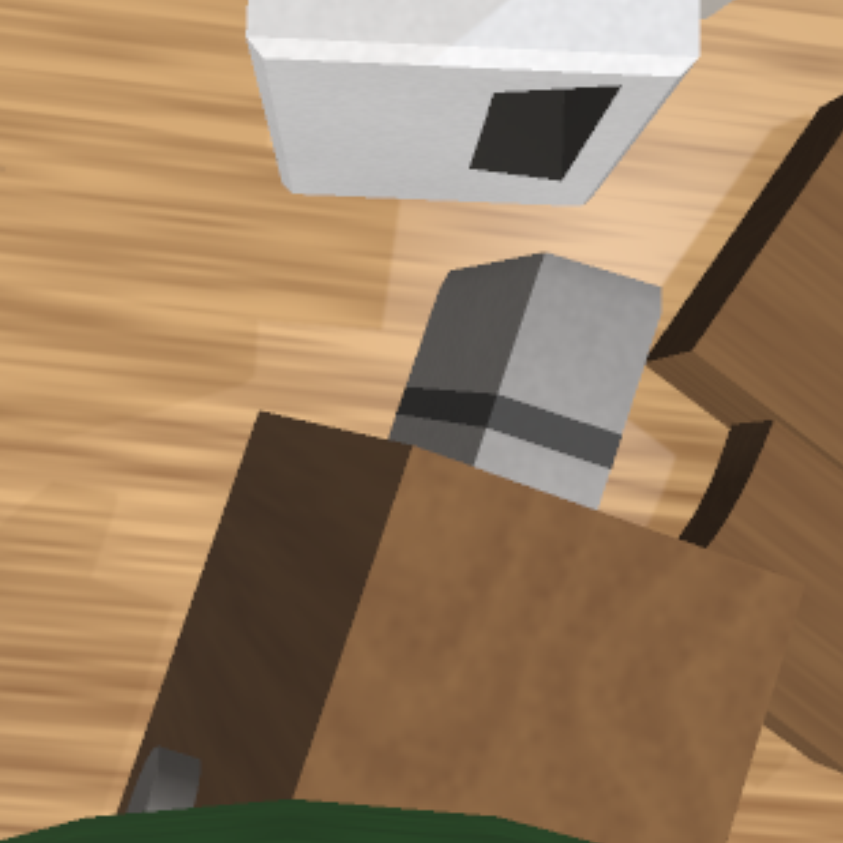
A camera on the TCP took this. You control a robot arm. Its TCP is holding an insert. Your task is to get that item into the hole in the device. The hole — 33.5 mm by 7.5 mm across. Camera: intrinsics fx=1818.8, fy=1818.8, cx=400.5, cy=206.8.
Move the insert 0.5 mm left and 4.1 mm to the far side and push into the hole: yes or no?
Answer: No. Tilt the insert's back end 17 deg right, pivoting on its tip. Roll it 11 deg counterclockwise, as seen from its back end. Then make that move, and slide it straight in.
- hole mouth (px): [534, 137]
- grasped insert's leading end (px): [537, 278]
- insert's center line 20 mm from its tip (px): [440, 569]
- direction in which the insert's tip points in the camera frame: [0.33, -0.93, 0.14]
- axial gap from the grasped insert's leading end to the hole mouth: 10.4 mm
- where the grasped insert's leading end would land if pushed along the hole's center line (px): [542, 125]
